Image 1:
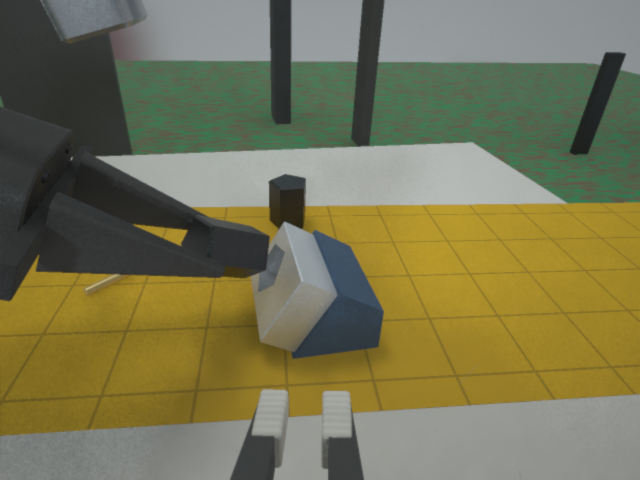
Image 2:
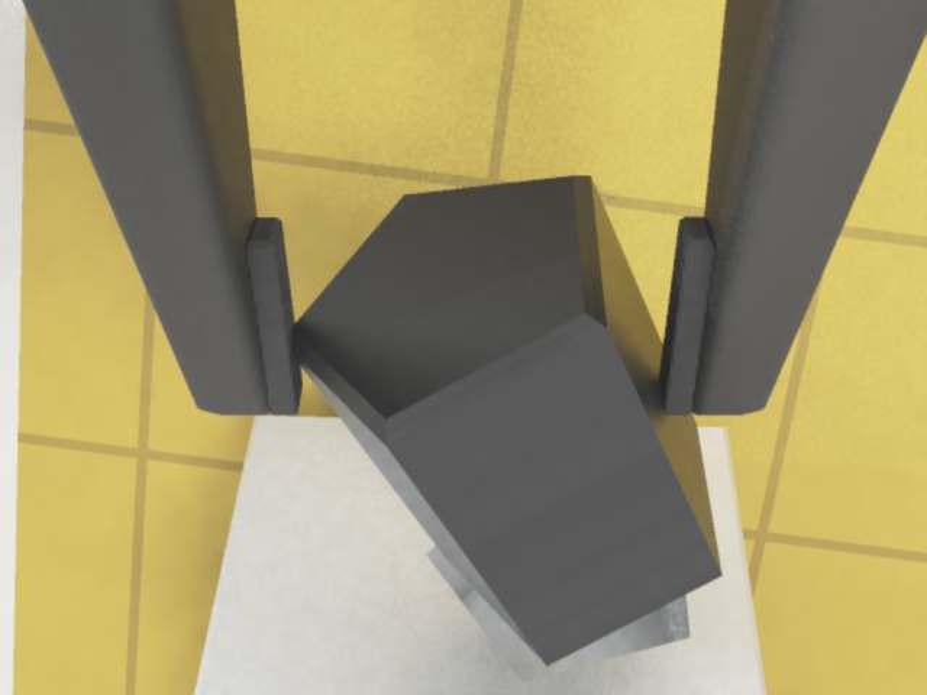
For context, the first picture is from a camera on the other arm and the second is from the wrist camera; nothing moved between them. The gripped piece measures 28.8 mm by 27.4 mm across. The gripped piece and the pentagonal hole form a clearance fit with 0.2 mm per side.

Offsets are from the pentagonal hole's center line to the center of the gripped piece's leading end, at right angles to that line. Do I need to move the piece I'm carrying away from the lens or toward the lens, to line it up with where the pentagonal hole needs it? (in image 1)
I need to move it away from the lens.
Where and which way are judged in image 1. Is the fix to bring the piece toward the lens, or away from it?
Away from the lens, 0.7 mm.
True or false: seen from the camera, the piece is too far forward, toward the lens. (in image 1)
True
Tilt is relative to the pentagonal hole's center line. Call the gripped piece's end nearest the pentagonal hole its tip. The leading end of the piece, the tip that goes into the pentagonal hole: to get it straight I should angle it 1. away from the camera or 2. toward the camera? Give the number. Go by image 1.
2
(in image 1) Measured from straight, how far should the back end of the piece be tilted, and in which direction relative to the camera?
20°, away from the camera
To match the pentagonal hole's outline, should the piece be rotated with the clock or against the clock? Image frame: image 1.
with
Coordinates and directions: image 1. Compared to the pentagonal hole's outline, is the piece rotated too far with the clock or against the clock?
against
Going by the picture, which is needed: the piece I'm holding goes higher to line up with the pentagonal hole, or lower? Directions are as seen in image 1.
lower
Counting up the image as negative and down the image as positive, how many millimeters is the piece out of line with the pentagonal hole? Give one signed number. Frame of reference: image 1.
-4.6 mm
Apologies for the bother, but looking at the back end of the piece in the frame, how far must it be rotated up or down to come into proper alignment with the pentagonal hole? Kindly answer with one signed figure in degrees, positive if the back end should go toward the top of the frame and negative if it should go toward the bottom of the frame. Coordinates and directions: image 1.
+11°
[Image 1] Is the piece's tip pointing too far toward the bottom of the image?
No
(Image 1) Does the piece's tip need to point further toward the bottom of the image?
Yes
